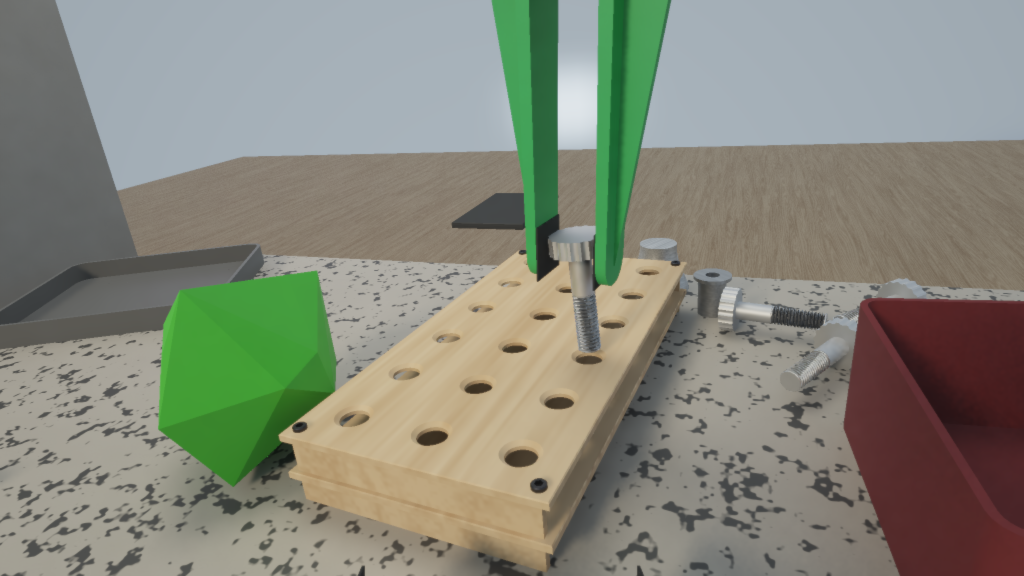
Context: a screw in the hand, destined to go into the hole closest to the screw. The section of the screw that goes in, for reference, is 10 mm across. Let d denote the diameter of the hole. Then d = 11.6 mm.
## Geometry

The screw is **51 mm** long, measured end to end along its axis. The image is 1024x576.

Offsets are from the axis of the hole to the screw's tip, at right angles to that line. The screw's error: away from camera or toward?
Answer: Away from the camera.
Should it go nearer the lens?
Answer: Yes
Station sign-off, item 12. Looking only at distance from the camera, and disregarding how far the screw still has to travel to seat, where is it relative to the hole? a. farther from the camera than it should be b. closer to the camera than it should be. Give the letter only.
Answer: a
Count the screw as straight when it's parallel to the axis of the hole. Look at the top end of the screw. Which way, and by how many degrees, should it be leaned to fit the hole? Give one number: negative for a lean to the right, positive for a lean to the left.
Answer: -4°
